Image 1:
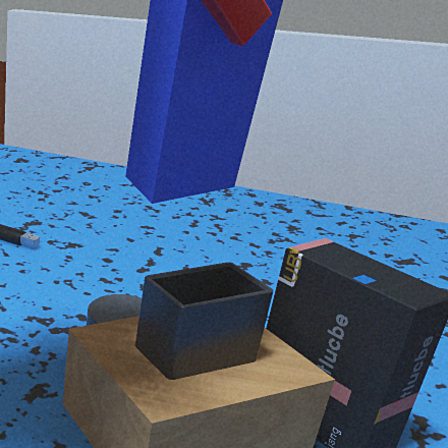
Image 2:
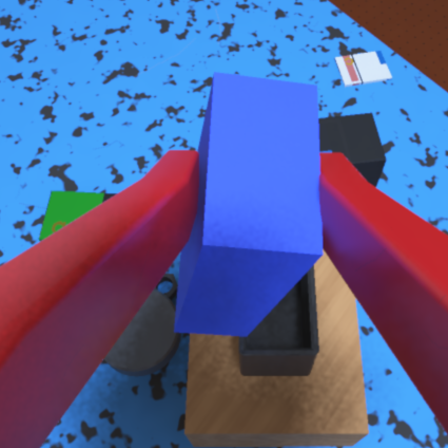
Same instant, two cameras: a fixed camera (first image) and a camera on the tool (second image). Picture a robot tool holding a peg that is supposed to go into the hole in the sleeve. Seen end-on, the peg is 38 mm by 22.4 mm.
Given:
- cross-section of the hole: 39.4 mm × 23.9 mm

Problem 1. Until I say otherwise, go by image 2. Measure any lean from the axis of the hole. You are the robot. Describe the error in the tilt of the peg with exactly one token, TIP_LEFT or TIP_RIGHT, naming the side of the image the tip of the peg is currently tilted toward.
TIP_LEFT

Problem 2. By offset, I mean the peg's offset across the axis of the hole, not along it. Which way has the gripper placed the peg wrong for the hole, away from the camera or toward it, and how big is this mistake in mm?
Toward the camera, 5.9 mm.

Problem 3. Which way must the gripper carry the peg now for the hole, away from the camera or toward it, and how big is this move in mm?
Away from the camera, 5.9 mm.

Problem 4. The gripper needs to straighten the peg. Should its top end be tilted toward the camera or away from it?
away
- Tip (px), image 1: [179, 181]
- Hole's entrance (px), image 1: [208, 282]
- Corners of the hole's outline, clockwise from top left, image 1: [151, 277], [229, 264], [266, 288], [184, 303]
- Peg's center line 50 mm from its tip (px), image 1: [203, 62]
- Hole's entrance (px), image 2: [277, 294]
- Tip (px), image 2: [214, 273]
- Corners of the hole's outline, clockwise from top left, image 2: [246, 246], [306, 246], [311, 347], [246, 347]
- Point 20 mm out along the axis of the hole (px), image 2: [280, 275]
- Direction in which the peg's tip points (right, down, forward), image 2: [-0.18, 0.45, 0.88]
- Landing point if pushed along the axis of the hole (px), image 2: [219, 310]
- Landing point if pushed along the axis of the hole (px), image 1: [166, 262]
